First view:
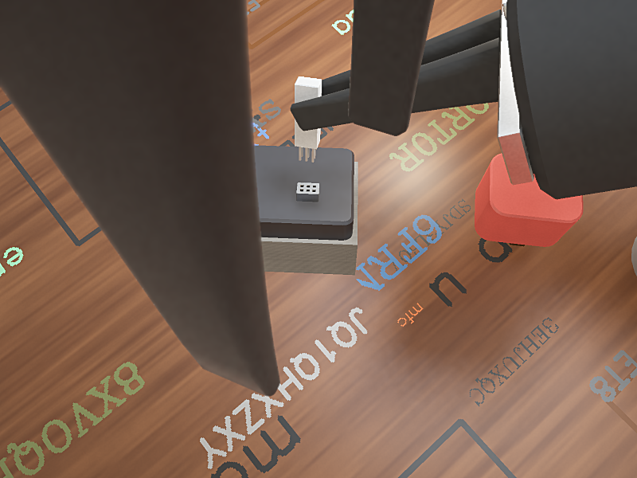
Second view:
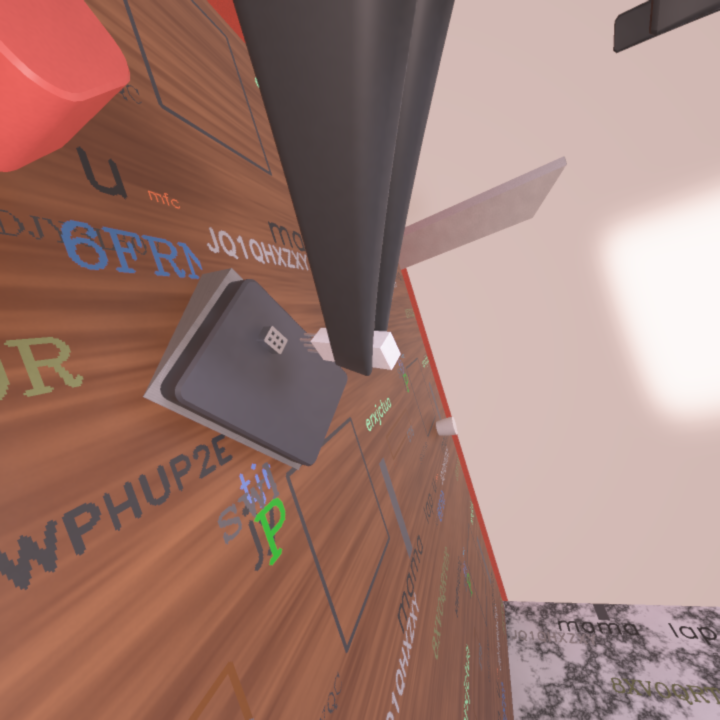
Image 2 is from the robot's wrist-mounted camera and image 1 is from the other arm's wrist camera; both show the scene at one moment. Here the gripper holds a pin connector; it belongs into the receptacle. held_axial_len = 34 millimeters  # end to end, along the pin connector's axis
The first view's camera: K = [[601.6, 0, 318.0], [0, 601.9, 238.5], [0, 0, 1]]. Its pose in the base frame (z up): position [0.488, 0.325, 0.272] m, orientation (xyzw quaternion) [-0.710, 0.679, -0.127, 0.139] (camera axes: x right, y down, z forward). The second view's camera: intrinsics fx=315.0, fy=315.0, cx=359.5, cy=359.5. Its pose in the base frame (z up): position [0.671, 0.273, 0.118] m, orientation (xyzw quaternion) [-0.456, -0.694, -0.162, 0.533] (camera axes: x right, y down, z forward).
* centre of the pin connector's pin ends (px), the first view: [307, 159]
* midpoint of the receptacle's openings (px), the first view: [308, 188]
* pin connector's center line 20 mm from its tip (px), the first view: [307, 114]
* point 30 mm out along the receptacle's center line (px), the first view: [307, 129]
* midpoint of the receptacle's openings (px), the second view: [276, 340]
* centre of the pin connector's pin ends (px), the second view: [306, 342]
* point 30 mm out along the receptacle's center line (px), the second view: [341, 340]
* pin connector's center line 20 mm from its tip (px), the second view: [352, 347]
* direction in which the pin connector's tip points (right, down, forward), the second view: [-0.79, -0.11, 0.60]
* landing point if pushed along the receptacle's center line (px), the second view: [276, 342]
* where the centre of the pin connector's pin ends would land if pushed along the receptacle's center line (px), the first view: [307, 187]
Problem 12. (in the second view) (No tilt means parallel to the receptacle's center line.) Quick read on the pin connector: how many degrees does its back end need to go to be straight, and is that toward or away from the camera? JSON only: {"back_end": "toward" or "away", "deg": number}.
{"back_end": "away", "deg": 3}
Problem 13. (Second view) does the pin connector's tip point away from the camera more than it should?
yes
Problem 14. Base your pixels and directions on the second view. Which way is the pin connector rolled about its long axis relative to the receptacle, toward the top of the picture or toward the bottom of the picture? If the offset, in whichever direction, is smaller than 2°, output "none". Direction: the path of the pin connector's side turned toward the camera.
up
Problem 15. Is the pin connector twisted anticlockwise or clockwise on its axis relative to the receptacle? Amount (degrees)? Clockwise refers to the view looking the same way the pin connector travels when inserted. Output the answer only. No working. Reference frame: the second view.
clockwise, 10°
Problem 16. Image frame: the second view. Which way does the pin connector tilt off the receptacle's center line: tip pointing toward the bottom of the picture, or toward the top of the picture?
up
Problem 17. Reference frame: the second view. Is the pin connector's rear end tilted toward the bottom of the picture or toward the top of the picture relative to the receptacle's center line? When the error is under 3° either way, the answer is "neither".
down
